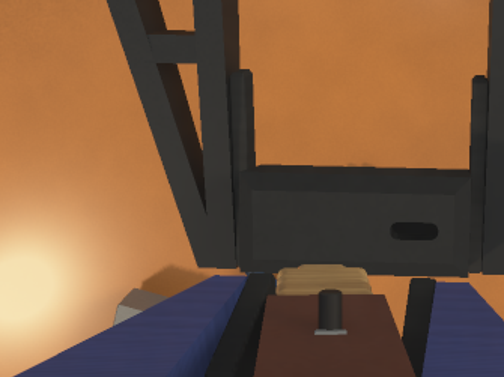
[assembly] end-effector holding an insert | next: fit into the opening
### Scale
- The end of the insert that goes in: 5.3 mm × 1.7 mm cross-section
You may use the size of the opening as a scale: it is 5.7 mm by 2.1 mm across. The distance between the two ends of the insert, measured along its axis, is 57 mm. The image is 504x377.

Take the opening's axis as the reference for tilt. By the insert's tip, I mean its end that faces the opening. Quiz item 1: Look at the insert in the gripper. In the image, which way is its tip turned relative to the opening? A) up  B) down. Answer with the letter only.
A
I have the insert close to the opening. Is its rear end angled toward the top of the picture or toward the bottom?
Bottom
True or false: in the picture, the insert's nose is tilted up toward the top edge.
True
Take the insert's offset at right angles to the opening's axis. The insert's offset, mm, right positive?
-9 mm
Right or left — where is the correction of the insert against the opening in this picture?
Right
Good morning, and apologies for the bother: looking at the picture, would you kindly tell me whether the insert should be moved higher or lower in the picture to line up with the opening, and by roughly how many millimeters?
Higher, by 3 mm
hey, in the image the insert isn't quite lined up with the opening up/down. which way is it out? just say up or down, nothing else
down
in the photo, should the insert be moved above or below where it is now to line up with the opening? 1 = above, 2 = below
1
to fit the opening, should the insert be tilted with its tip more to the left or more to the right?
right
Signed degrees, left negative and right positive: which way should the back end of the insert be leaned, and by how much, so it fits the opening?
-9°
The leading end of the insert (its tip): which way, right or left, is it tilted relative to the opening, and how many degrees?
Left, 9°
